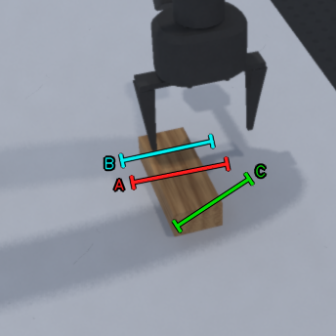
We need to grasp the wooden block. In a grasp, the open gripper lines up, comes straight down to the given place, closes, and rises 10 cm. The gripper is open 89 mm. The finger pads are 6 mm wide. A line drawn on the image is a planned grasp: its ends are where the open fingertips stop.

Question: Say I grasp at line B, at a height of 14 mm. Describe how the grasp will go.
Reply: It's held firmly, and lifts cleanly.
